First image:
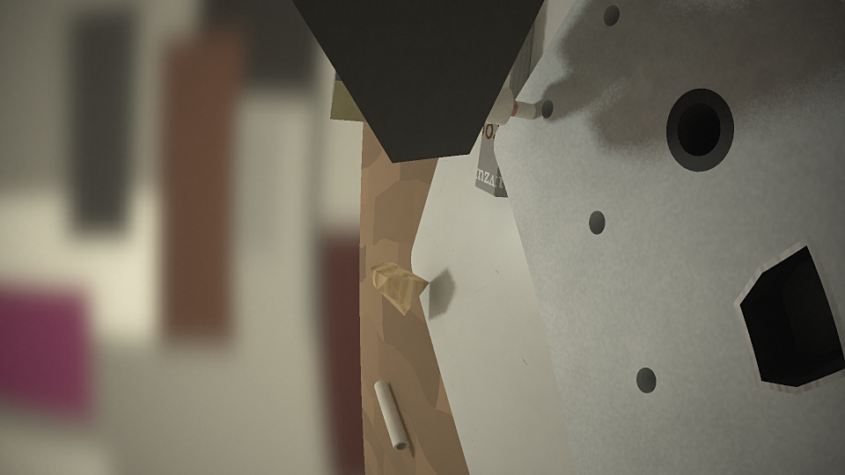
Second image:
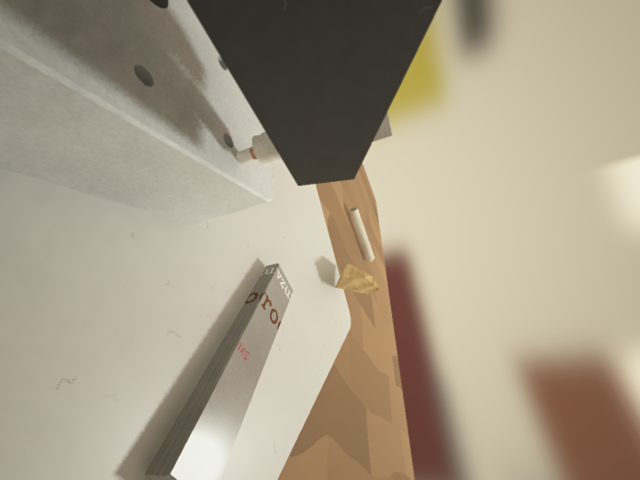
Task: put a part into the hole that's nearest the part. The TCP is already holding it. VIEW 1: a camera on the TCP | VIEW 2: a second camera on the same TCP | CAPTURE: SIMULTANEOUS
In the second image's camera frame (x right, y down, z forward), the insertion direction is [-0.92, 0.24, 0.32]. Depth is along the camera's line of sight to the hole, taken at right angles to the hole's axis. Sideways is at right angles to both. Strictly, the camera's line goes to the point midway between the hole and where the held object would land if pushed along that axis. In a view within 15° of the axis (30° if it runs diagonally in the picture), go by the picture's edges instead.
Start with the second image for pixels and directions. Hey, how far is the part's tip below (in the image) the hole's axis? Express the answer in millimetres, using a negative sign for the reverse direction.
5.3

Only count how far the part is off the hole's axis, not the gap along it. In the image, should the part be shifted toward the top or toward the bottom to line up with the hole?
Toward the top

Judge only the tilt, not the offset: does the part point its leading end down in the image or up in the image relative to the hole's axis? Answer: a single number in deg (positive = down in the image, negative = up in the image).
-2

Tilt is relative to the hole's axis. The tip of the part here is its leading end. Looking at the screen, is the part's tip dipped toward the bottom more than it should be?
No

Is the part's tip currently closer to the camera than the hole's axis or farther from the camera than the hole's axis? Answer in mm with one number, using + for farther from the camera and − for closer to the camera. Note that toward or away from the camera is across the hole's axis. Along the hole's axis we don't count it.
1.1

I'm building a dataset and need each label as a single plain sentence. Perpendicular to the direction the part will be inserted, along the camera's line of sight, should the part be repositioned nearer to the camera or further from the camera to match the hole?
It should be repositioned nearer to the camera.

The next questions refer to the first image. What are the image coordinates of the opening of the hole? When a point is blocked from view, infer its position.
(547, 108)

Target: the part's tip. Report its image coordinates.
(531, 112)

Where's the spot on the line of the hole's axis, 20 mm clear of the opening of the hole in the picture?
(456, 92)

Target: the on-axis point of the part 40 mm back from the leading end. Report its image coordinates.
(339, 83)

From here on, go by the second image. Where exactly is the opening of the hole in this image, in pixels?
(228, 140)

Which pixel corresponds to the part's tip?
(240, 158)

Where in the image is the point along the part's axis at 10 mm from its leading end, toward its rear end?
(270, 147)

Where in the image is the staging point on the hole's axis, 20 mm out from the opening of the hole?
(293, 111)

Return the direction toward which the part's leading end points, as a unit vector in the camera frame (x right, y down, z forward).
[-0.93, 0.20, 0.32]

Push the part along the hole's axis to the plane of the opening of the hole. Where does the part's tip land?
(239, 158)

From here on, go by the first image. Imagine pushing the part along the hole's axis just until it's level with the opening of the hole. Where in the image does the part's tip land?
(532, 112)

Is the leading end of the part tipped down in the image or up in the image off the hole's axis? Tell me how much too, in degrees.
Down, 1 deg

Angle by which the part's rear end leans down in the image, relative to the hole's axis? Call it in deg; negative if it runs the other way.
-1
